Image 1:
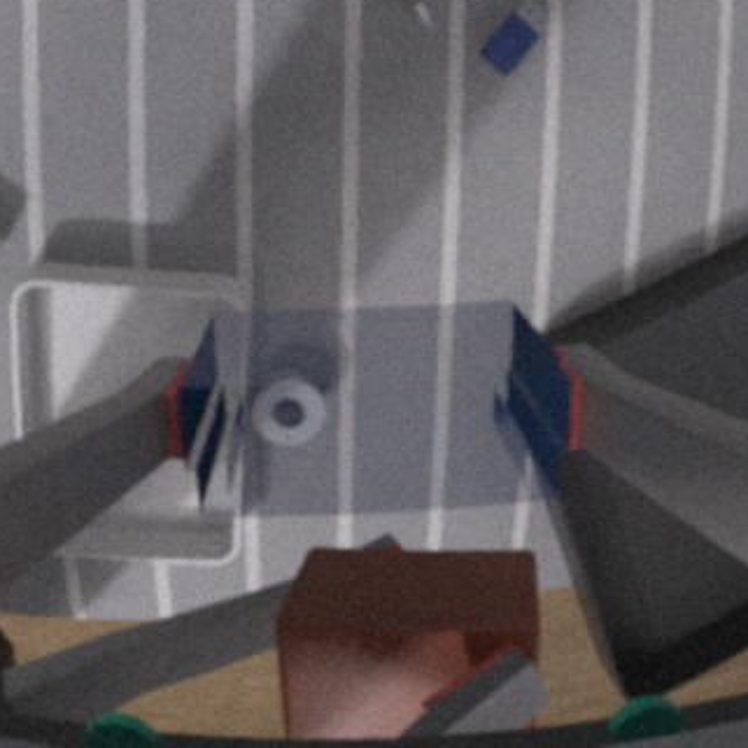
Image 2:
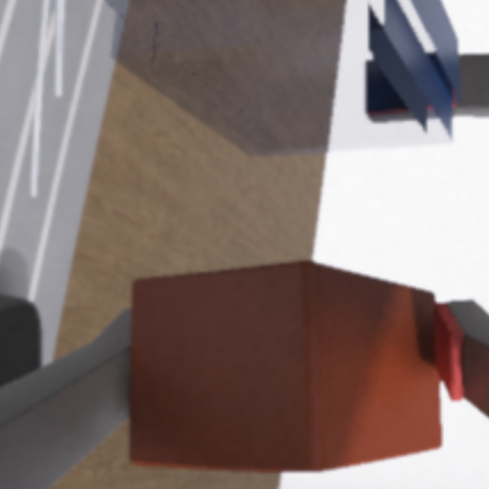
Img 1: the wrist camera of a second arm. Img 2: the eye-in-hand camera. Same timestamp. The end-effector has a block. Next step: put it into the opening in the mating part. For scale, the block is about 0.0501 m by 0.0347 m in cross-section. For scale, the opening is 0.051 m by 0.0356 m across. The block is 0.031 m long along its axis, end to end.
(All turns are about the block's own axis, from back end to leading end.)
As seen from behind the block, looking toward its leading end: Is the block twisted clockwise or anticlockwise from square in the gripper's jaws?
anticlockwise
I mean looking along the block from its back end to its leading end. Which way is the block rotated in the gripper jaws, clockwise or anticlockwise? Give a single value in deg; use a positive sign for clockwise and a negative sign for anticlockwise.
-30
